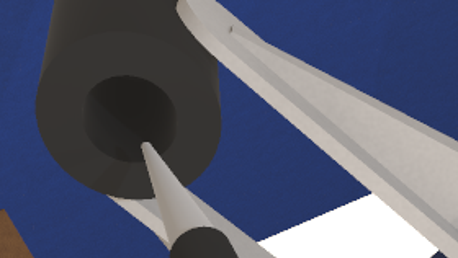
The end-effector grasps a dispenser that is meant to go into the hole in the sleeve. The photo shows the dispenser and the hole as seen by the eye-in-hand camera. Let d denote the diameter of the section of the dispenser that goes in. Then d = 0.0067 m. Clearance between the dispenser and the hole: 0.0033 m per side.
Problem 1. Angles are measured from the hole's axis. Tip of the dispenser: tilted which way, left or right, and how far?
15° to the left
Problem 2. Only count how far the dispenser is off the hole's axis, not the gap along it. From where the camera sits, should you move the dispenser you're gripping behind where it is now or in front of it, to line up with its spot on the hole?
In front
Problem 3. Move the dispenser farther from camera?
No
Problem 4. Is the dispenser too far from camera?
Yes
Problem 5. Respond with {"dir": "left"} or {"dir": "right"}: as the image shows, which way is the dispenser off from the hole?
{"dir": "right"}
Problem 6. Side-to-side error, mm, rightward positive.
2.3 mm
